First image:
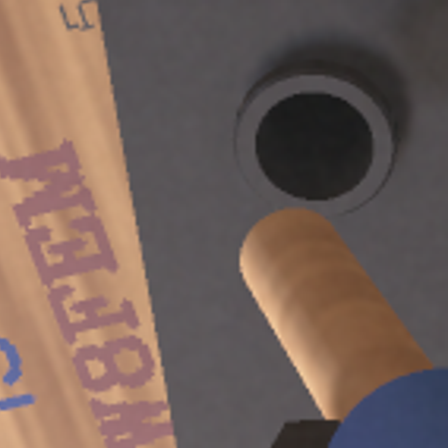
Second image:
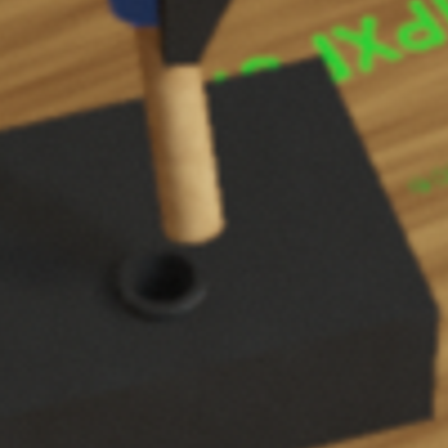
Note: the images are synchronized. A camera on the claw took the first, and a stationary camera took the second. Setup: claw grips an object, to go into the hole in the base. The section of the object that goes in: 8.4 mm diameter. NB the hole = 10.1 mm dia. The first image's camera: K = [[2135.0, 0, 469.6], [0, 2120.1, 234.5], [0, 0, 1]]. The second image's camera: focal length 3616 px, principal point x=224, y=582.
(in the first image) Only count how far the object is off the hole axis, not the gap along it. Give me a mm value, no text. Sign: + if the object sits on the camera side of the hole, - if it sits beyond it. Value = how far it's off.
-4.8
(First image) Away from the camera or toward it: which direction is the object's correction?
Toward the camera.
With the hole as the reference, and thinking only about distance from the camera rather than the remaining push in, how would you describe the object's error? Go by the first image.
Further from the camera than the target
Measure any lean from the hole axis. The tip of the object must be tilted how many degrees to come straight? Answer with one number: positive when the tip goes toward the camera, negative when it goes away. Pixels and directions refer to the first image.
+6°
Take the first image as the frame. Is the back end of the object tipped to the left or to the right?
right
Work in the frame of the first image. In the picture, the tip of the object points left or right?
left
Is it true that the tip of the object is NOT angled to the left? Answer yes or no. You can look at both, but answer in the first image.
no
